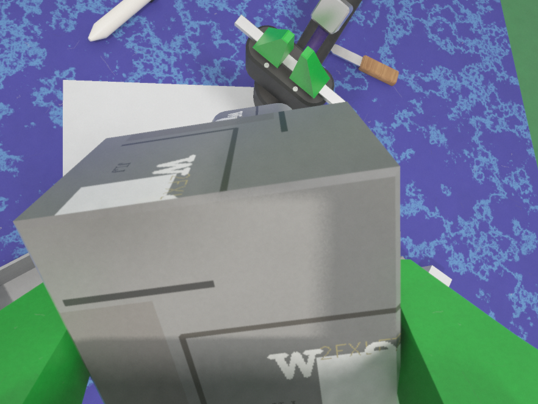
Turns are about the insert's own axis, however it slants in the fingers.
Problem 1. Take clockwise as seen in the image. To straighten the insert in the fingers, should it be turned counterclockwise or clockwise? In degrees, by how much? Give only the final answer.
clockwise, 9 degrees
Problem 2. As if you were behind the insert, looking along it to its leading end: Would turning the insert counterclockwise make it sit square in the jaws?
no
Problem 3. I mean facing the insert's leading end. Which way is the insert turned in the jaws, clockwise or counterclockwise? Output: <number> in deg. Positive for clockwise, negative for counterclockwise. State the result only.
+9
